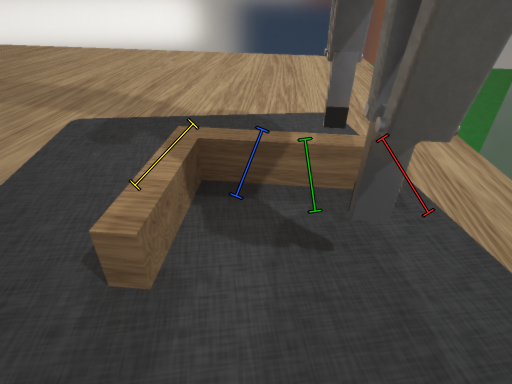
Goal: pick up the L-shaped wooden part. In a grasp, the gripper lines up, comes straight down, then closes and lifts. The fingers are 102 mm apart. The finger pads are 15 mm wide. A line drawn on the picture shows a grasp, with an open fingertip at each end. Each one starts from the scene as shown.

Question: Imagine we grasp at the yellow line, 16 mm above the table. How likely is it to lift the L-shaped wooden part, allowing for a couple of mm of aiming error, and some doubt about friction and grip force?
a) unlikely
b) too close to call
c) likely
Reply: a

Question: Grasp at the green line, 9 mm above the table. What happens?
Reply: It's held firmly, and lifts cleanly.
